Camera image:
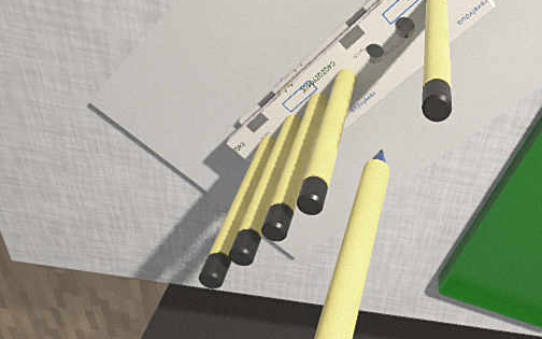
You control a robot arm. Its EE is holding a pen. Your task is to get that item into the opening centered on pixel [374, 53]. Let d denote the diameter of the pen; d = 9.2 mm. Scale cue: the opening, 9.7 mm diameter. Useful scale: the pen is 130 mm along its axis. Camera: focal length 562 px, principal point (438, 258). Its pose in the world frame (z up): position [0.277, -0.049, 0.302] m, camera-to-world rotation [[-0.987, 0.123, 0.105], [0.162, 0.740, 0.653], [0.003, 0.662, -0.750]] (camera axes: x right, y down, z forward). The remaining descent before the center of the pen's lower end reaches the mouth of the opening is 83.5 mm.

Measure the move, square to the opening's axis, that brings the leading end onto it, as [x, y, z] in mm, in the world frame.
[8.7, -4.2, 0.0]
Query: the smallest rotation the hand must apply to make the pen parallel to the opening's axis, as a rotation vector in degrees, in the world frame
[2, -5, 0]
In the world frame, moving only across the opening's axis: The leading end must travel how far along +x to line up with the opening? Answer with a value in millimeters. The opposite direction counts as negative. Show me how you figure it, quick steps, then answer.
Move right ≈ -9.7 mm, along [-0.92, 0.39, 0.00]
Move to the far side ≈ -0.5 mm, along [0.39, 0.92, 0.00]
x: -9.7 × -0.92 + -0.5 × 0.39 = 8.7 mm
Answer: +8.7
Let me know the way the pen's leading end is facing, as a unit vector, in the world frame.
[-0.08, -0.04, -1.00]
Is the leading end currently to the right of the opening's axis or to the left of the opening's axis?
right
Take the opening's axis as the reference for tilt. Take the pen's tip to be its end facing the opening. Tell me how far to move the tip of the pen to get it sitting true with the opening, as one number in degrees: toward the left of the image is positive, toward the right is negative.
3°
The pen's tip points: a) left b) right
b
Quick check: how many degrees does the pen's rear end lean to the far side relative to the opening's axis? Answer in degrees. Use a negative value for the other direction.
+4
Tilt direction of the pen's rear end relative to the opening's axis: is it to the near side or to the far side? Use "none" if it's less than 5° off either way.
none
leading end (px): (381, 150)
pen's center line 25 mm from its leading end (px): (370, 192)
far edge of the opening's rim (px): (372, 63)
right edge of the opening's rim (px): (384, 56)
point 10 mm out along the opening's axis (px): (372, 62)
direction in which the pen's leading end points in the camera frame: [0.07, -0.70, 0.71]
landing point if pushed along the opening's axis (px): (394, 59)
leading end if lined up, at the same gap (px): (355, 143)
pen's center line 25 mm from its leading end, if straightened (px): (376, 189)
